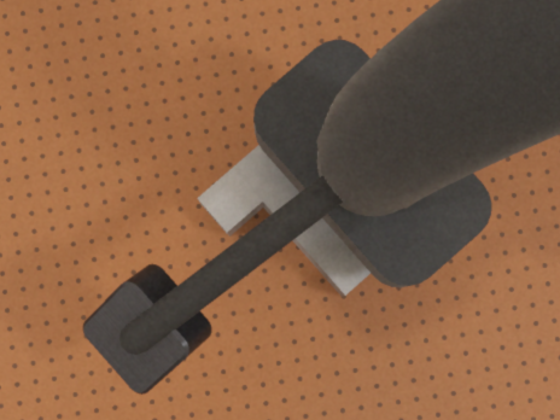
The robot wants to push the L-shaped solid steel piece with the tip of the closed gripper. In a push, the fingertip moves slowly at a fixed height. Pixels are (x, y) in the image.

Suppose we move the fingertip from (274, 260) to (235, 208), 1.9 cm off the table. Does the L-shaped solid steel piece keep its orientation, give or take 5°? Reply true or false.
false
